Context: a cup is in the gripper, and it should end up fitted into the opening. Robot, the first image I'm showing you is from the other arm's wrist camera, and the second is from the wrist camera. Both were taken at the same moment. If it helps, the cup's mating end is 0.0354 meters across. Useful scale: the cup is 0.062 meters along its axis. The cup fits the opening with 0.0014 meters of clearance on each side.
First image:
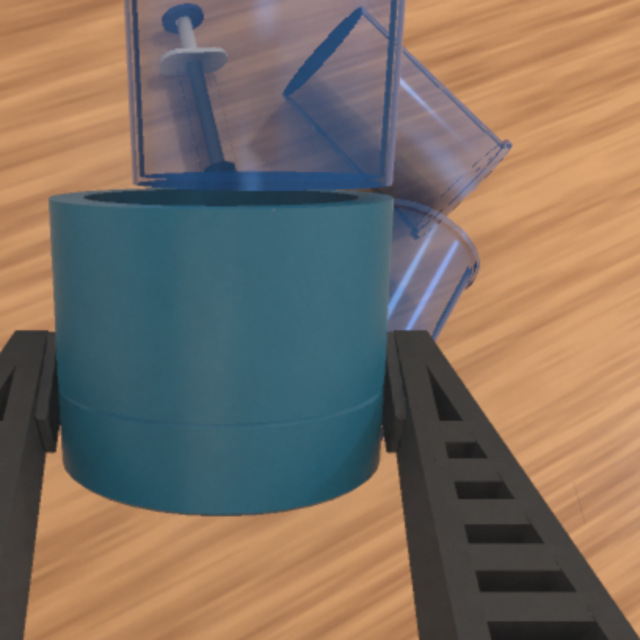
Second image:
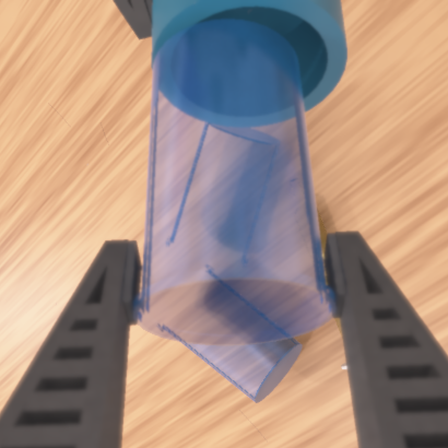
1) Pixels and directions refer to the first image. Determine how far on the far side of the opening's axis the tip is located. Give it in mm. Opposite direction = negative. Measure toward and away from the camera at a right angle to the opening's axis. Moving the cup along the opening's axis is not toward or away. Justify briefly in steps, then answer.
The first image: tip at (261, 183), opening at (221, 196)
The second image: tip at (225, 75), opening at (249, 68)
Let g be the gap along the axis, d the offset away from the first image's camera, and s the offset to the right in the first image
s ≈ 5.6 mm
In the first image it looks 1.7 mm out along the axis: 1.0 g + 0.06 d = 1.7
In the second image it looks 1.2 mm out along the axis: 0.75 g + 0.65 d + 0.13 s = 1.2
Solving: g = 1.8 mm, d = -1.3 mm
Answer: -1.3
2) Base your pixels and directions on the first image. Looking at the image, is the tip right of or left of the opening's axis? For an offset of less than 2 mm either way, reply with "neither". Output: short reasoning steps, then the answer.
Tip at (261, 183), opening at (221, 196)
Gap along the axis ≈ 1.8 mm
Pushed straight in, it lands at (261, 196)
Its miss has a component of 40.2 px right
Scale that way ≈ 7.2 px/mm
Offset = 40.2 / 7.2 = 5.6 mm
Answer: right
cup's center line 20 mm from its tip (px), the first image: (263, 27)
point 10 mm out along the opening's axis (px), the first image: (221, 121)
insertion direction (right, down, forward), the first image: [0.00, 0.96, 0.28]
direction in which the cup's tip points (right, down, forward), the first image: [0.00, 0.96, 0.28]
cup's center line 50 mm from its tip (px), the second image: (232, 262)
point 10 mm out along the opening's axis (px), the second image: (250, 101)
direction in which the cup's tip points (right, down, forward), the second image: [-0.03, -0.92, 0.39]
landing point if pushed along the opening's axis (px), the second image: (225, 69)
